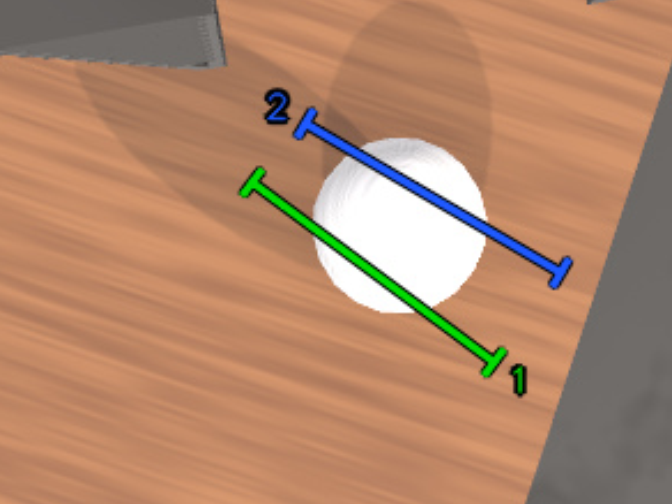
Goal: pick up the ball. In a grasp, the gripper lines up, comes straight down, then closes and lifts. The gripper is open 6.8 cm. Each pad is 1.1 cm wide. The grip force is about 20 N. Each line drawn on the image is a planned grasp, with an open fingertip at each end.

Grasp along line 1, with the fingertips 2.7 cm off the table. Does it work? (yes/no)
no
